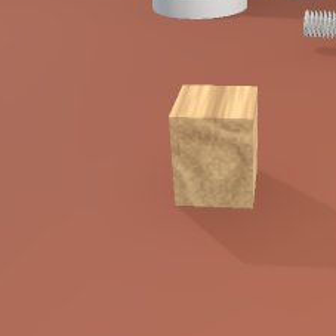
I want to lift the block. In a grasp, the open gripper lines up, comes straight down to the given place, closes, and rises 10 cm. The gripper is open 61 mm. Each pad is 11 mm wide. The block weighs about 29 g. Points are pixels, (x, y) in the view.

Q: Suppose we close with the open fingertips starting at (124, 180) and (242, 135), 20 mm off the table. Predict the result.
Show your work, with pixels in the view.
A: Way in: a finger hits the block at (252, 95).
Answer: A finger hits the block on the way in.
